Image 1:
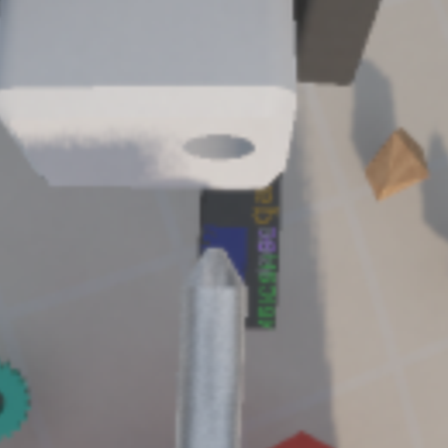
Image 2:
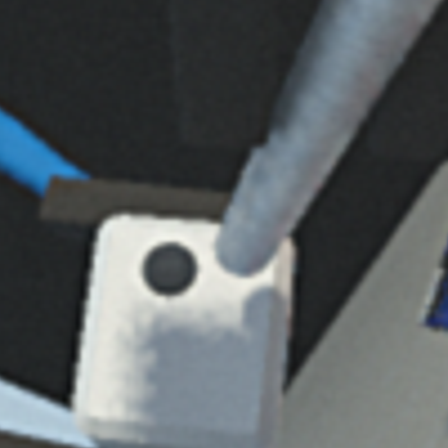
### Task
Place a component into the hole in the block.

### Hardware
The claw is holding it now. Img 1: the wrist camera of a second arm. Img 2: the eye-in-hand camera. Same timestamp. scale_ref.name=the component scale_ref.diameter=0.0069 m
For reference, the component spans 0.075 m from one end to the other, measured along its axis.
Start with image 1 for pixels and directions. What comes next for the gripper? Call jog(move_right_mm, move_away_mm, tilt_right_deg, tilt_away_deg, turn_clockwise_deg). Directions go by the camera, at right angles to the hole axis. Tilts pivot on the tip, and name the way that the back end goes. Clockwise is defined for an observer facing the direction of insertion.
jog(0.3, -9.0, 1, -11, 0)

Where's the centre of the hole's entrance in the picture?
(219, 147)

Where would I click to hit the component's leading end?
(215, 248)

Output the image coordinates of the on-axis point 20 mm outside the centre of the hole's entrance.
(215, 348)

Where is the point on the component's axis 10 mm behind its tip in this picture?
(212, 342)

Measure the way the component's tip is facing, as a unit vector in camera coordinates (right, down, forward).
[0.04, -1.00, 0.09]

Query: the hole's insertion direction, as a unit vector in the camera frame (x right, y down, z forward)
[0.06, -0.96, 0.28]

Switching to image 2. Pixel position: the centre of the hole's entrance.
(169, 269)

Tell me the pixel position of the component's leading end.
(238, 258)

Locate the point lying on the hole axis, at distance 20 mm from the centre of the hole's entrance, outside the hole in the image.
(153, 213)

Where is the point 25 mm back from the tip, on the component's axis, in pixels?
(277, 186)

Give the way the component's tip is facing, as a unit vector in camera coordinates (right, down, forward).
[-0.14, 0.24, 0.96]

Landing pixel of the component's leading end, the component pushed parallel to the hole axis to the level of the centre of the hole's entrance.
(240, 279)

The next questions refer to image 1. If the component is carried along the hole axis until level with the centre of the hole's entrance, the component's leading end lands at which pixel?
(216, 176)

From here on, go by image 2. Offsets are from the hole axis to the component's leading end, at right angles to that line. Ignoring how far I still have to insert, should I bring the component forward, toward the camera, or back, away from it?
I should bring it back.

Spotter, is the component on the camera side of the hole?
Yes
